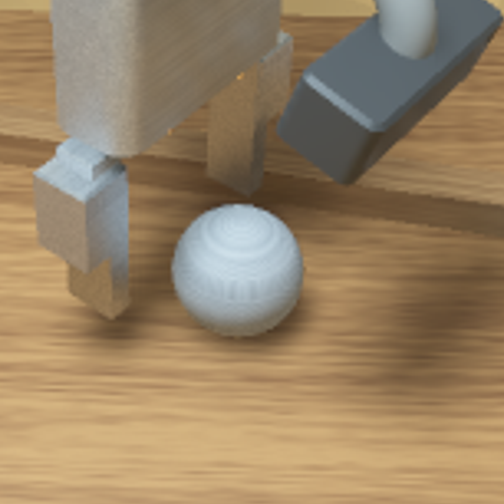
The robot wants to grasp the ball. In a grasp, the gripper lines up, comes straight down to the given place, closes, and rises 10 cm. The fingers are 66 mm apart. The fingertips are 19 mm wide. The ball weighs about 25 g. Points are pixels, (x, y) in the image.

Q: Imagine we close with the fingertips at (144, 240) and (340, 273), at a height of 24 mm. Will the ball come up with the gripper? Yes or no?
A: Yes
